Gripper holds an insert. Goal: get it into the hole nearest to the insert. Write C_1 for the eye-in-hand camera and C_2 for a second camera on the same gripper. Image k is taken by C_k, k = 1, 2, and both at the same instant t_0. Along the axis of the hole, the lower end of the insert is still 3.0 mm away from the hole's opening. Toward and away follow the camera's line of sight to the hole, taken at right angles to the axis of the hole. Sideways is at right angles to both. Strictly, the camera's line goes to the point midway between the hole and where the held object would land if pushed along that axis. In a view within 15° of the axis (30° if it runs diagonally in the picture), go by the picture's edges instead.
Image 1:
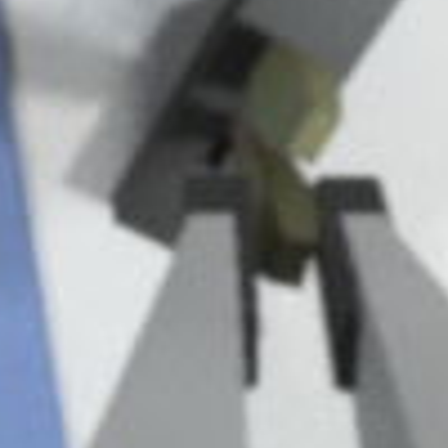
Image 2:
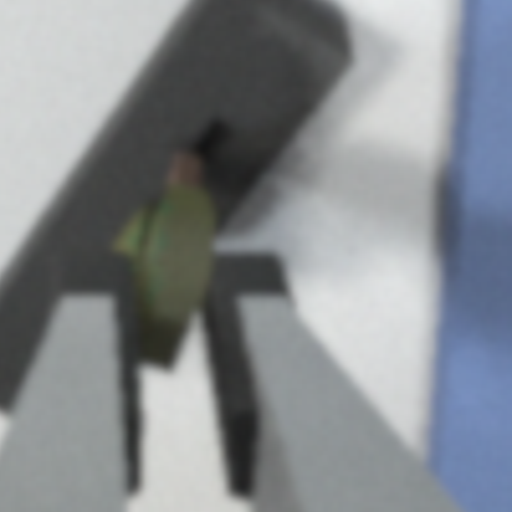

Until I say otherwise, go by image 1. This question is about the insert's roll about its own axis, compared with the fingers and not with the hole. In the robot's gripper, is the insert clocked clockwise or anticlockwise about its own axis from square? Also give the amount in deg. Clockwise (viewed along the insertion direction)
Hard to tell from this view: somewhere between 19° clockwise and 12° anticlockwise. I'd look again from closer, or from another side.
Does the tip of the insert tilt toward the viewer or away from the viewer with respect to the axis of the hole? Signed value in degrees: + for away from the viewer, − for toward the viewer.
0
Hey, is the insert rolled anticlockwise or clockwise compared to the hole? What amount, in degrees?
Can't tell exactly from this view: somewhere between 8° clockwise and 23° anticlockwise. I'd look again from closer, or from another side.
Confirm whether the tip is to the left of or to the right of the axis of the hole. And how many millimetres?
3 mm right
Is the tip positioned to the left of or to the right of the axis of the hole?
Right
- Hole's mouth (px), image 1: (219, 153)
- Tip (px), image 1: (245, 142)
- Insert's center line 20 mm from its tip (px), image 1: (275, 216)
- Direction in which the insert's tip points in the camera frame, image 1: [-0.06, -0.46, 0.89]
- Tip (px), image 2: (183, 173)
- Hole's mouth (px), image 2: (212, 139)
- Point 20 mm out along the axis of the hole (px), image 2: (204, 241)
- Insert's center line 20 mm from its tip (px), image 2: (171, 279)
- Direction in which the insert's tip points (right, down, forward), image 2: [0.16, -0.56, 0.81]
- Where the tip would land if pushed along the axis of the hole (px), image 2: (184, 160)
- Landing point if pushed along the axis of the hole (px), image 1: (241, 133)
